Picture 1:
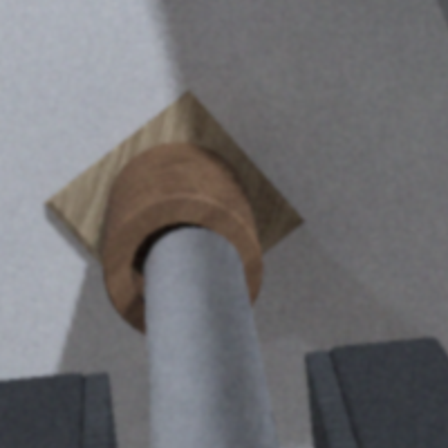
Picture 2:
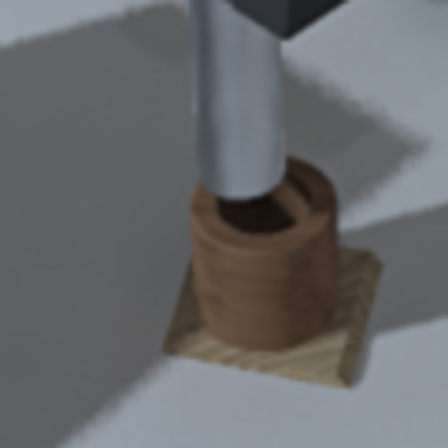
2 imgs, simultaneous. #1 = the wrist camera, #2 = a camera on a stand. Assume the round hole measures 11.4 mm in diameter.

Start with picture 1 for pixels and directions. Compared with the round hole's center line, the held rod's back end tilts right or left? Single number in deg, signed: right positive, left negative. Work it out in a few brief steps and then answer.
Leading end at (193, 274)
30 mm back along its center line: (212, 429)
If it were straight, that would be at (207, 426)
The difference has a component of 5.4 px right
At about 11.97 px/mm, that's 5.4 / 11.97 = 0.5 mm
Its back end leans asin(0.5 / 30) = 1° that way, so its leading end points left
So: +1
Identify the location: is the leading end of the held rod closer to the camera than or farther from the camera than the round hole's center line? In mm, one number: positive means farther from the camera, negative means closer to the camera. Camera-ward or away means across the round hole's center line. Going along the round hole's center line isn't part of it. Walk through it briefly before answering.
Picture 1: leading end at (193, 274), round hole at (182, 271)
Picture 2: leading end at (240, 168), round hole at (263, 201)
Let g be the gap along the axis, d the offset away from picture 1's camera, and s the offset to the right in picture 1
s ≈ 1.1 mm
In picture 1 it looks 0.4 mm out along the axis: 0.41 g + 0.91 d - 0.01 s = 0.4
In picture 2 it looks 4.1 mm out along the axis: 0.72 g + 0.45 d + 0.53 s = 4.1
Solving: g = 6.4 mm, d = -2.4 mm
So: -2.4
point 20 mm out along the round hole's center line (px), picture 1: (189, 359)
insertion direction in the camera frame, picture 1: [0.02, -0.17, 0.98]
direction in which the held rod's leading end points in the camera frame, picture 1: [0.00, -0.18, 0.98]
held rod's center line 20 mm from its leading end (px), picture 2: (235, 37)
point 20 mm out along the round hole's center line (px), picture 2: (259, 75)
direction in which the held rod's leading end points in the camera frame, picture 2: [0.17, 0.63, 0.76]
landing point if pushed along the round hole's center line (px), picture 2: (242, 207)
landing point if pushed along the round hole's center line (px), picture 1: (191, 249)
